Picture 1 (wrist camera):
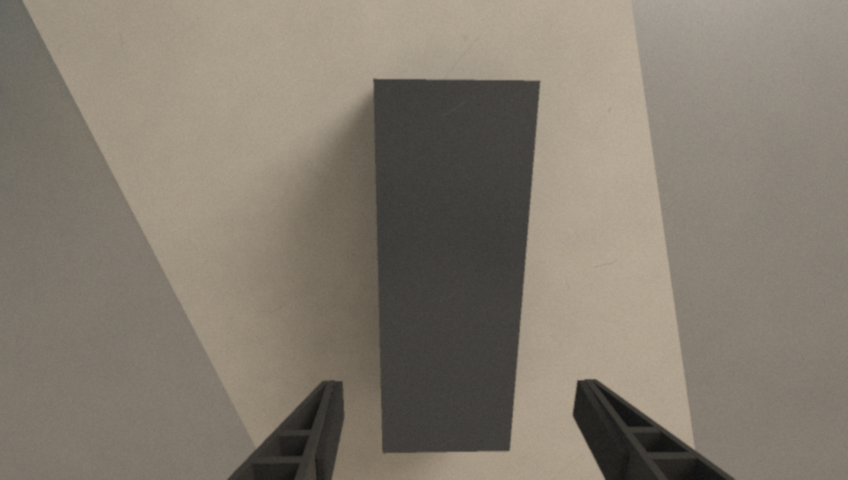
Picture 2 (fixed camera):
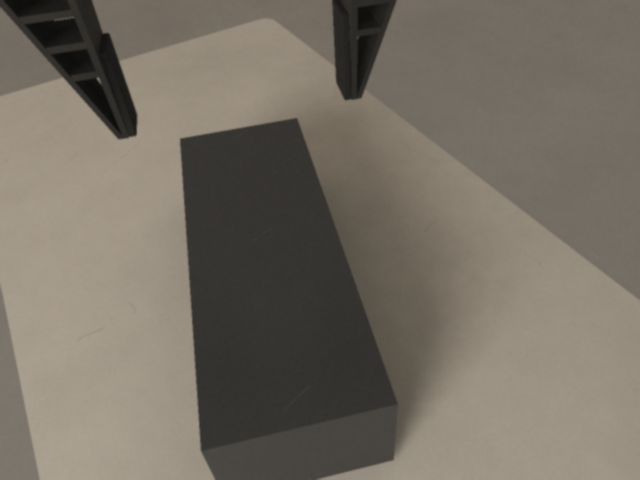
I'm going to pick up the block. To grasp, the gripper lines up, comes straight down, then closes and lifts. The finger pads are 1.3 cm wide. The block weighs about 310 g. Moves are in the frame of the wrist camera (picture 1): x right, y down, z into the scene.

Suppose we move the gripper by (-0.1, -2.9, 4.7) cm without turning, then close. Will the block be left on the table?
No.
